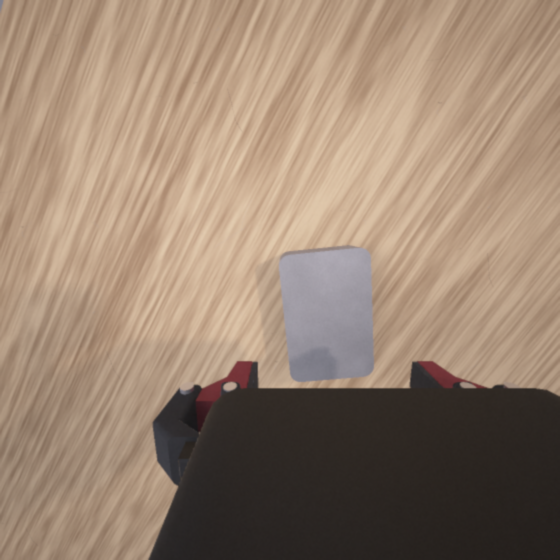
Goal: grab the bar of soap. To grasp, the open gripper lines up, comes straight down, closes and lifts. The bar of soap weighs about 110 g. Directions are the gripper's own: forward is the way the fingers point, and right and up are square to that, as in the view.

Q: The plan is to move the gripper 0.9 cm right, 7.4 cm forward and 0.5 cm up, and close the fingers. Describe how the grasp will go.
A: It's held firmly, and lifts cleanly.
